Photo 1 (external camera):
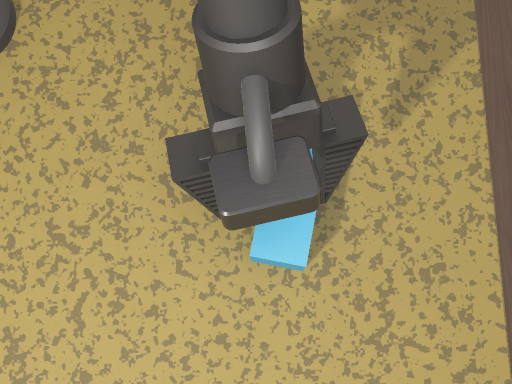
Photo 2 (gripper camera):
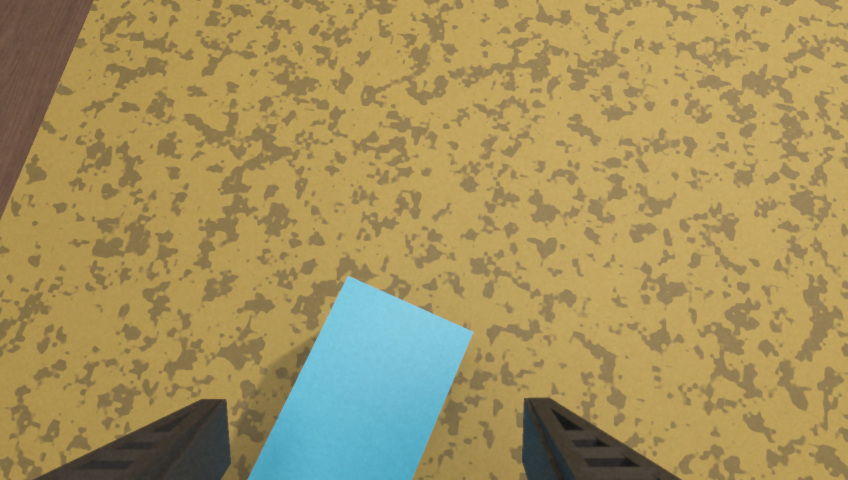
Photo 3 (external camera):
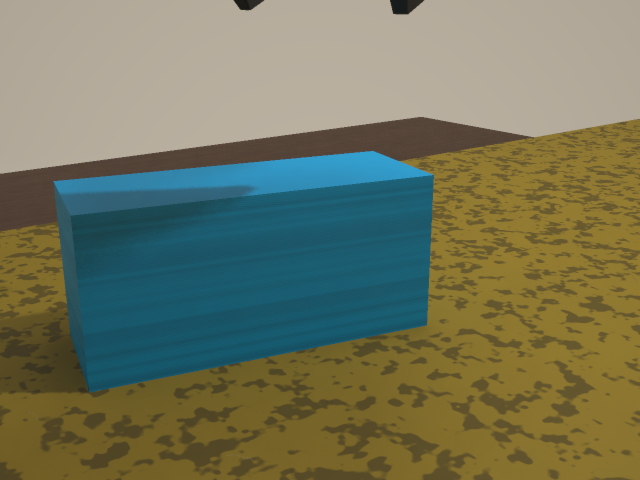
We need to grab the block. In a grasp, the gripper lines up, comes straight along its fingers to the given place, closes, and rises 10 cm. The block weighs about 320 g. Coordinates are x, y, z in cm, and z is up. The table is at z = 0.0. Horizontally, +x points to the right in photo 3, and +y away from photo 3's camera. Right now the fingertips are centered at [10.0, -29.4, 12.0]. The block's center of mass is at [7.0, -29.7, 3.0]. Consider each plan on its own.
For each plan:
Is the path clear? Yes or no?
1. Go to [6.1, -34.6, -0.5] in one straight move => No
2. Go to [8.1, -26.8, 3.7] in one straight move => No
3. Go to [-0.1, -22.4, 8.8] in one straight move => Yes
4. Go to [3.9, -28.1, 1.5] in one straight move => No
